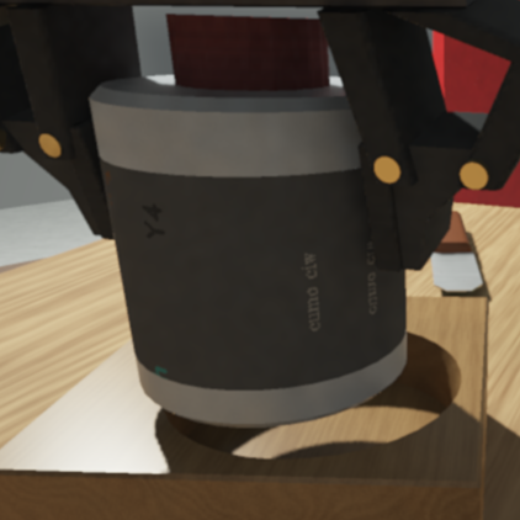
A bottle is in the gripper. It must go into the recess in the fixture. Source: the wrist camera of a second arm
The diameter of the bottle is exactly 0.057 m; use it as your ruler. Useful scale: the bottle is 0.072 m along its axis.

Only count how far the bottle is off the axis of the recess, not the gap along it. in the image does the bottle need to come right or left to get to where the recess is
right
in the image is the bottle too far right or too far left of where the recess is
too far left
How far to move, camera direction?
1.7 mm away from the camera.
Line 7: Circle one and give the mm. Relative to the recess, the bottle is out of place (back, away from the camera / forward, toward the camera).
Forward, toward the camera, 1.7 mm
